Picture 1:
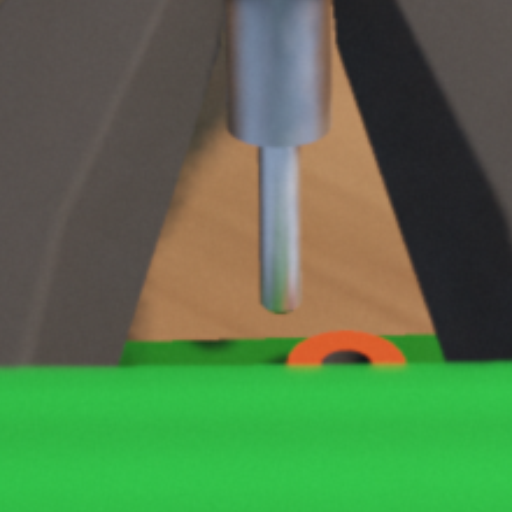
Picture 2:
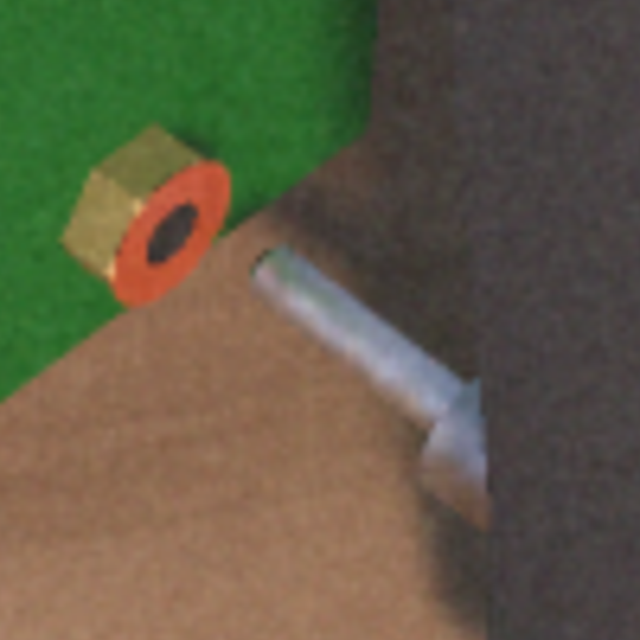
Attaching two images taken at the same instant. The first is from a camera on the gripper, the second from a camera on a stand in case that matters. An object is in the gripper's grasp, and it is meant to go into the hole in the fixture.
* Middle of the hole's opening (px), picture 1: (346, 364)
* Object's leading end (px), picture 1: (280, 306)
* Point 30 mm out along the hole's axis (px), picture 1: (349, 59)
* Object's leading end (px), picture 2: (263, 266)
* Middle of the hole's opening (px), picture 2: (171, 234)
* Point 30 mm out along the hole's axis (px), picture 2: (520, 490)
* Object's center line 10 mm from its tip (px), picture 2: (376, 354)
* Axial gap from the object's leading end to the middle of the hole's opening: 0.003 m
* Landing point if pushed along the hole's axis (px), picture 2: (231, 242)
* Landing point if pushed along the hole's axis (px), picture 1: (280, 333)
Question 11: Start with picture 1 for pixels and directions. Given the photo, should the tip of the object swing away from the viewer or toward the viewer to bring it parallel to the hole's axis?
Away
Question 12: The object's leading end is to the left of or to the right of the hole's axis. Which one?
Left
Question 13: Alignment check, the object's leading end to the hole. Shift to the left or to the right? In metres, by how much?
Right, 0.006 m
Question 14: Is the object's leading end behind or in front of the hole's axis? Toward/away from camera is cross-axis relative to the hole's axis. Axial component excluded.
Behind
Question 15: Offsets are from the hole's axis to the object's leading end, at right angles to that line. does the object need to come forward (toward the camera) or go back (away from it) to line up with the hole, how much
forward, 5 mm
